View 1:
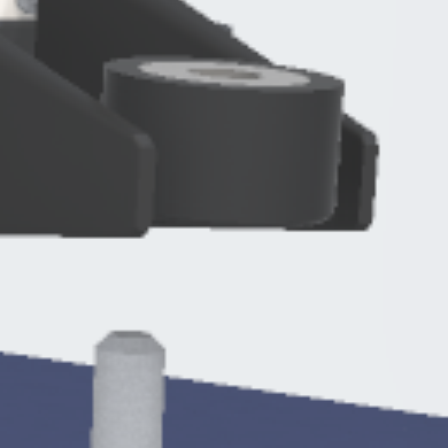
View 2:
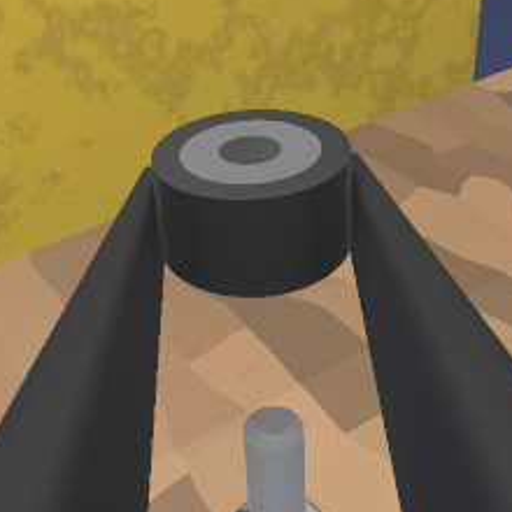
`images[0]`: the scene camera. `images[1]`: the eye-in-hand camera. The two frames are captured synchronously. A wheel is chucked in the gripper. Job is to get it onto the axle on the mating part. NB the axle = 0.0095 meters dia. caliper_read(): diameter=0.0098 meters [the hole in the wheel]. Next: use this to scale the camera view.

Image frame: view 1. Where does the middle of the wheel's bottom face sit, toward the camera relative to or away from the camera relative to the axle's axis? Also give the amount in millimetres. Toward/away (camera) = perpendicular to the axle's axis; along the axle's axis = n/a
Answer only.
16 mm toward

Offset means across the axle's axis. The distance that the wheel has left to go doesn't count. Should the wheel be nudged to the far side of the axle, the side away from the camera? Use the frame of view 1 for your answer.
Yes

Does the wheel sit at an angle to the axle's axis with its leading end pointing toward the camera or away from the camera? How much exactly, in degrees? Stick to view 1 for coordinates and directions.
1.3° away

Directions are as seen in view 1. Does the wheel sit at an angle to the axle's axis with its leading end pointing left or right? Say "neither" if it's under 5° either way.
neither
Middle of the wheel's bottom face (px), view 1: (215,207)
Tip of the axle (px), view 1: (130,334)
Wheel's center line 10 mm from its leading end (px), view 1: (221,130)
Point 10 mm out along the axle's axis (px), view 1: (133,261)
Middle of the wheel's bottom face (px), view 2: (256,244)
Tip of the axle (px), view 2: (273,420)
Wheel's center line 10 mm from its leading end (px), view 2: (252,191)
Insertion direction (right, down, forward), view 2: [0.07, 0.86, 0.51]
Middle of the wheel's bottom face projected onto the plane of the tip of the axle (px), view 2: (260,338)
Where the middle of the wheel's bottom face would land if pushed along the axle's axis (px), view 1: (209,360)
